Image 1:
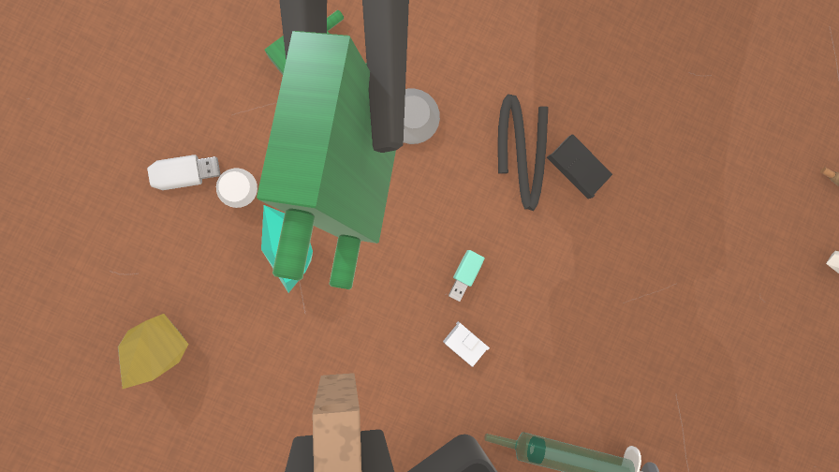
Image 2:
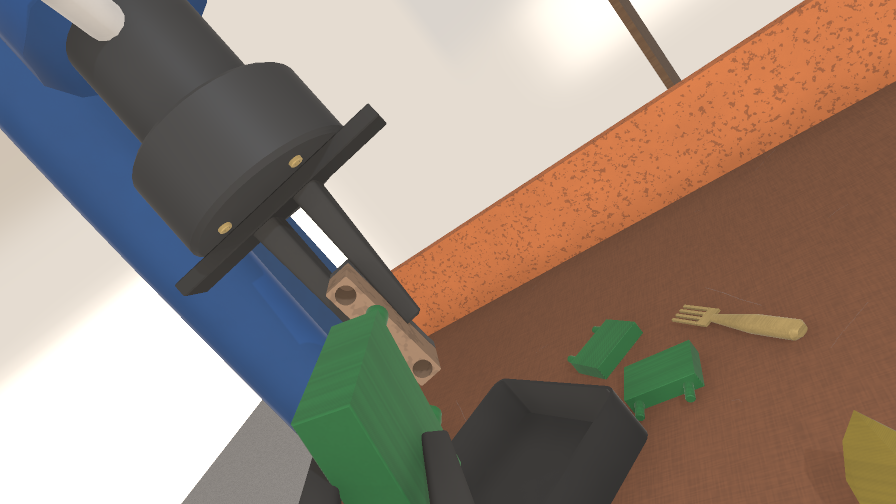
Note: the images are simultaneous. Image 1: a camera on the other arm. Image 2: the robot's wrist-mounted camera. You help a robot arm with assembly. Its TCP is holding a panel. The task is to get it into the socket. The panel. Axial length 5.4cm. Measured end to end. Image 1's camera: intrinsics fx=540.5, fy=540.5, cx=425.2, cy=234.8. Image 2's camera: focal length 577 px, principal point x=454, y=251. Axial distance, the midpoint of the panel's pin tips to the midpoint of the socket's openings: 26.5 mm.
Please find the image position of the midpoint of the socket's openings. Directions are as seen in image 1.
x=337, y=390
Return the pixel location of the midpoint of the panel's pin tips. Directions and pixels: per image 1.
x=317, y=283
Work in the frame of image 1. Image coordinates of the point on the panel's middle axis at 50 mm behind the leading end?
x=353, y=100
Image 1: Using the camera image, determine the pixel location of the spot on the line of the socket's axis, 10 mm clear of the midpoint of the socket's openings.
x=335, y=349
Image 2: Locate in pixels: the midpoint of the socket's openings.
x=385, y=333
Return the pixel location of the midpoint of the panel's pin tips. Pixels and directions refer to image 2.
x=405, y=365
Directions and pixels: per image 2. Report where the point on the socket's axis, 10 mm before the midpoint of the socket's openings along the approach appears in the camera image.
x=385, y=344
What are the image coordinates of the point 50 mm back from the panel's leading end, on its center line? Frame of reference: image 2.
x=383, y=494
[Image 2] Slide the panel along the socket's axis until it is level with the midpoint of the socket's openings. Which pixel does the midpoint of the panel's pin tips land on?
x=401, y=331
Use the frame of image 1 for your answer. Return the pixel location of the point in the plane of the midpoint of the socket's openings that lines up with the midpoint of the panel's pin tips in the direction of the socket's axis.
x=320, y=388
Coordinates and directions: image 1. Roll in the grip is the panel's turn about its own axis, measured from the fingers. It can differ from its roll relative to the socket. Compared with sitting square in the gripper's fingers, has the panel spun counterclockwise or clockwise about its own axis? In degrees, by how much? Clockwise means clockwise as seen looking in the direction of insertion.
Counterclockwise, 23°
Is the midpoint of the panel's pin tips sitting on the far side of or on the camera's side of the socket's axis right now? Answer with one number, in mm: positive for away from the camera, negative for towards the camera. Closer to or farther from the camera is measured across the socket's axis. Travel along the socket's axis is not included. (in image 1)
+3.6
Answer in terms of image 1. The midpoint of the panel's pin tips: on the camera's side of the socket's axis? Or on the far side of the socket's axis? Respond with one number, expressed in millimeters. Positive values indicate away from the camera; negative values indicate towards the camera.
+3.6
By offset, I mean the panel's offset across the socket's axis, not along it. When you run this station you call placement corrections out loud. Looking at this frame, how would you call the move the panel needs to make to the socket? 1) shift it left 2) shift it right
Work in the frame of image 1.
2
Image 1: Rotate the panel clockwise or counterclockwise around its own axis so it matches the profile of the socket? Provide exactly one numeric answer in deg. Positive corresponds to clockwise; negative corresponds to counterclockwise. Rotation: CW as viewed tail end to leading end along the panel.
-18
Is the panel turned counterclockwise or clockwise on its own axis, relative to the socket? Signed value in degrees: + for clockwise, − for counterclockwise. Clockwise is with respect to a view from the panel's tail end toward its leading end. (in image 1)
+18
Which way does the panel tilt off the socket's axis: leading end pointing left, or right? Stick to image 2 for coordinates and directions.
Right
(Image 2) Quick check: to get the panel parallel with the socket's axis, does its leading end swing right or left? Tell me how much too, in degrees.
Left, 10°
